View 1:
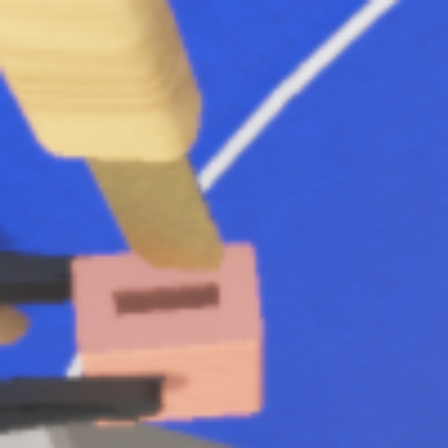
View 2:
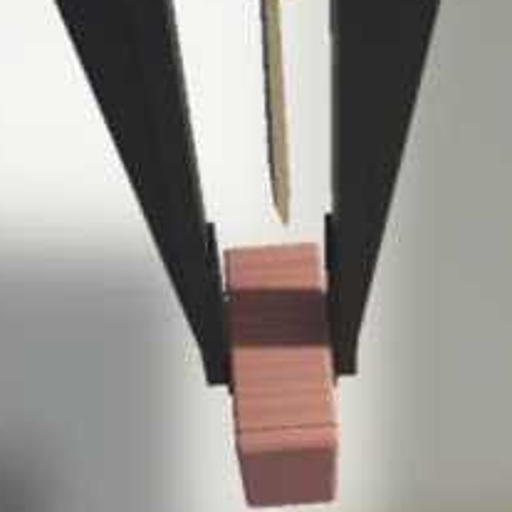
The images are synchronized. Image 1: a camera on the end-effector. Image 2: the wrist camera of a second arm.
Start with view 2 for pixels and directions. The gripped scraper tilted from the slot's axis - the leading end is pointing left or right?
Left

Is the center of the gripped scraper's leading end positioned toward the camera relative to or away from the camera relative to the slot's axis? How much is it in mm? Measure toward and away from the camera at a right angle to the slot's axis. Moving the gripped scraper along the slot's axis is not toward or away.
Away, 3.4 mm

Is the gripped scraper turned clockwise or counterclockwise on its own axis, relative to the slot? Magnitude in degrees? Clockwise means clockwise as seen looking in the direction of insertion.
Clockwise, 11.7°

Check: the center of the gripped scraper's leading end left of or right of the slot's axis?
Right

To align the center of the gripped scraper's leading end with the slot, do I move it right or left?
Left

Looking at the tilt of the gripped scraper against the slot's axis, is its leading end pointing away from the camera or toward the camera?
Away
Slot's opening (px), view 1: [166, 298]
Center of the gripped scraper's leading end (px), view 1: [186, 268]
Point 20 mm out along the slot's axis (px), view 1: [161, 249]
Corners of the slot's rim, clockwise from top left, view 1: [112, 290], [218, 281], [220, 306], [114, 315]
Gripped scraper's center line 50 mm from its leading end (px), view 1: [125, 131]
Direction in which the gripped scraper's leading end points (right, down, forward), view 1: [0.21, 0.40, 0.89]
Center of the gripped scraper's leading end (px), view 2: [281, 216]
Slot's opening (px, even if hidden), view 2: [274, 289]
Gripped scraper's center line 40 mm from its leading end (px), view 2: [271, 27]
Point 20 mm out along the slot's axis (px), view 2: [267, 194]
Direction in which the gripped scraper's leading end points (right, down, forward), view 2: [0.05, 0.98, -0.21]
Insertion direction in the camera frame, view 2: [0.08, 0.94, -0.33]
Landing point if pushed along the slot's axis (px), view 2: [287, 298]
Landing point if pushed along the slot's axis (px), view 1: [189, 310]

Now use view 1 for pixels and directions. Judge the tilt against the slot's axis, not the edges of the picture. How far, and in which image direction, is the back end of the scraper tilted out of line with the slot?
7.1° to the left

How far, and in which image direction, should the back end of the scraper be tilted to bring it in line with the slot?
7.1° to the right
